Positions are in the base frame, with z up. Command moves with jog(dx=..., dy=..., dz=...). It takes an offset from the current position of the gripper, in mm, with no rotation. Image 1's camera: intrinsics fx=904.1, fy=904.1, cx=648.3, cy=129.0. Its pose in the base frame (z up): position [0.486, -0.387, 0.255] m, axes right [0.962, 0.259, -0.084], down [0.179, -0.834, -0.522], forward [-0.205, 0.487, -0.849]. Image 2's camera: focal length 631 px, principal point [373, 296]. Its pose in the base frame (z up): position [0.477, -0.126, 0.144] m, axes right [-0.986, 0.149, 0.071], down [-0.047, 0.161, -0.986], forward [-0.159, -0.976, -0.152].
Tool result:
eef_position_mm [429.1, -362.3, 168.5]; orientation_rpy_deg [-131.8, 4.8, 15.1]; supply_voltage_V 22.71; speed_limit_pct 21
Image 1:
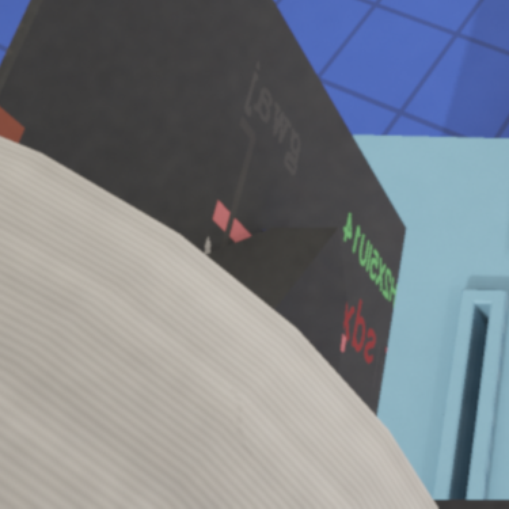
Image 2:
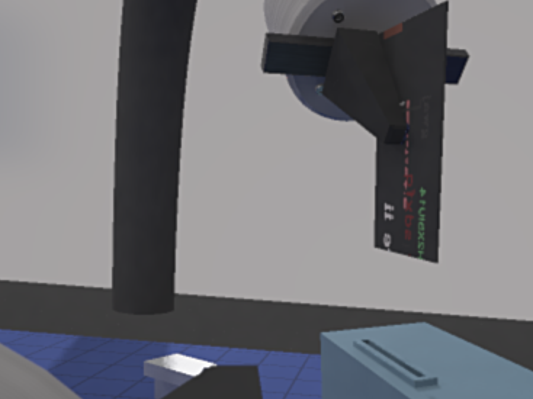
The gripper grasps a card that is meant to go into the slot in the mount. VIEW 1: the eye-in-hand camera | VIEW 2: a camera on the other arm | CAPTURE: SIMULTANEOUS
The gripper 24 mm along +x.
jog(dx=24.0, dy=0.0, dz=0.0)
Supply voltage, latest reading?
22.71 V
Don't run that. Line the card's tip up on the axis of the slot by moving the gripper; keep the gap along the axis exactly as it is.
jog(dx=5.2, dy=2.3, dz=-0.5)
